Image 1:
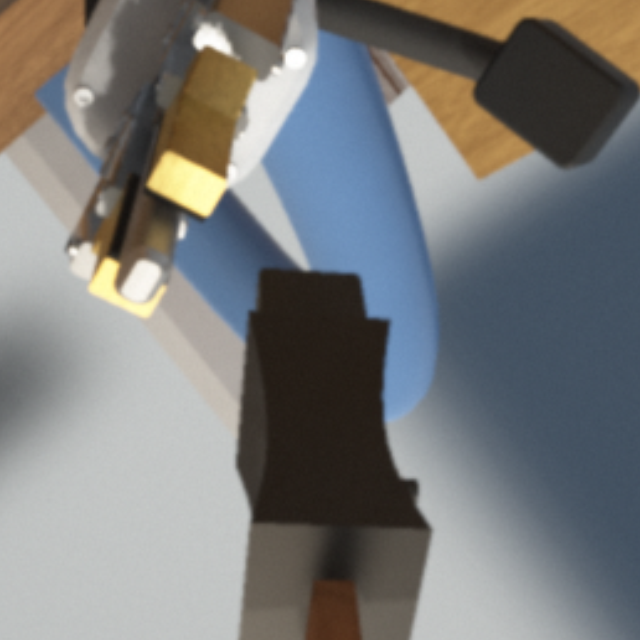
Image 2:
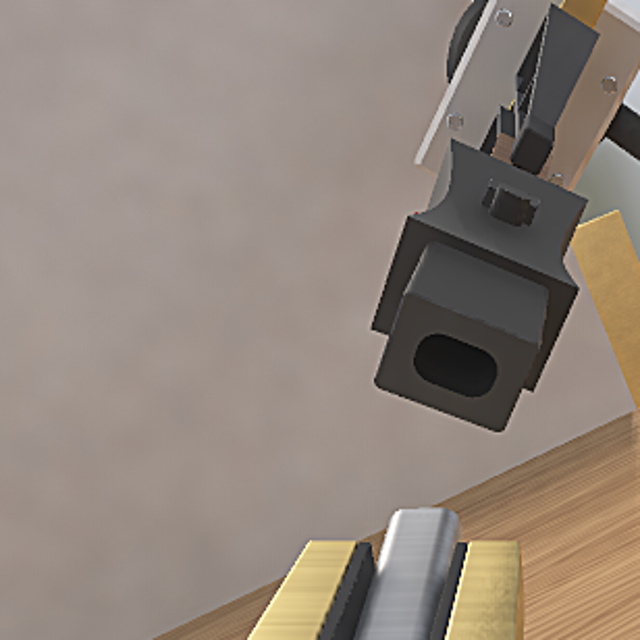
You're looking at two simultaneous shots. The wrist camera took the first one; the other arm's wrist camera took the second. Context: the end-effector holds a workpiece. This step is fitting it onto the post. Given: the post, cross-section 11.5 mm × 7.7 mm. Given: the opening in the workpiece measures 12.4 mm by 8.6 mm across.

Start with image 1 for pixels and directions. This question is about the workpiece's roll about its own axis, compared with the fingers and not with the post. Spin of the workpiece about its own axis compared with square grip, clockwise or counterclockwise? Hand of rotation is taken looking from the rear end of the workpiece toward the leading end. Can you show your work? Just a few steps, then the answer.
Across its leading end, its midline runs from (254, 320) to (354, 325)
Square in the fingers, that would run from (253, 324) to (355, 321)
So it's rolled about 6° clockwise
So: Clockwise
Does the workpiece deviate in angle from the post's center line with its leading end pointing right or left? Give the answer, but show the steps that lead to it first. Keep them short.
Leading end at (304, 323)
50 mm back along its center line: (320, 522)
If it were straight, that would be at (303, 525)
The difference has a component of 17.1 px right
At about 7.41 px/mm, that's 17.1 / 7.41 = 2.3 mm
Its rear end leans asin(2.3 / 50) = 3° that way, so its leading end points left
So: Left
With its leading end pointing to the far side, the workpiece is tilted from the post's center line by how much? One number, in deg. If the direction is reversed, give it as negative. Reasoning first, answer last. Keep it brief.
Leading end at (304, 323)
50 mm back along its center line: (320, 522)
If it were straight, that would be at (303, 525)
The difference has a component of 3.9 px to the near side
At about 5.61 px/mm, that's 3.9 / 5.61 = 0.7 mm
Its rear end leans asin(0.7 / 50) = 1° that way, so its leading end points to the far side
So: 1
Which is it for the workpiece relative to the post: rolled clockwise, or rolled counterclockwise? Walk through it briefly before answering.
Across its leading end, its midline runs from (254, 320) to (354, 325)
Matched to the post, that would run from (260, 302) to (347, 343)
So it's rolled about 25° counterclockwise
So: Counterclockwise
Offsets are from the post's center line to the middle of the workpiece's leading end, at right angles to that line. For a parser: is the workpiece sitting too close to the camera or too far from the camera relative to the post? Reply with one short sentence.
It is too far from the camera.
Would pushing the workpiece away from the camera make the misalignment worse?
Yes
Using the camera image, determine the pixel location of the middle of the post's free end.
(141, 281)
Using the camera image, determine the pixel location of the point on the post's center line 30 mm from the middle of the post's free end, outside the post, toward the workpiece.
(116, 387)
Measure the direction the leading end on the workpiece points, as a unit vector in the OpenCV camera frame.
[-0.08, -0.53, 0.84]
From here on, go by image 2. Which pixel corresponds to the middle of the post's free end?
(428, 522)
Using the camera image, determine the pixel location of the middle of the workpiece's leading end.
(455, 366)
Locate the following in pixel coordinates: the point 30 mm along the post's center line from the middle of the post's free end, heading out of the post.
(450, 433)
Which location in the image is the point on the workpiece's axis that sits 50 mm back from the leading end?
(493, 246)
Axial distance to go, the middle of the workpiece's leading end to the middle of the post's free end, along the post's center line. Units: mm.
1.0 mm
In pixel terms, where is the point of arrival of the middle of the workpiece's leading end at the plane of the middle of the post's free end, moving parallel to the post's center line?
(455, 369)
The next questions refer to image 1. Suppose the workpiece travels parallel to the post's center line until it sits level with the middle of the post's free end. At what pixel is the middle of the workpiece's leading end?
(304, 319)
